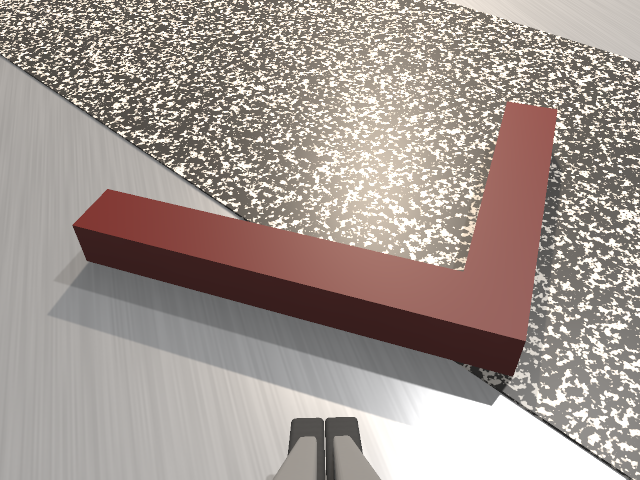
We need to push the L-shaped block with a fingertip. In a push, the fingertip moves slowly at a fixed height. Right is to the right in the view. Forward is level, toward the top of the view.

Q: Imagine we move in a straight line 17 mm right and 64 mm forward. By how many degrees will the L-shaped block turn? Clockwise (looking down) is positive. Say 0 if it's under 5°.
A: 0
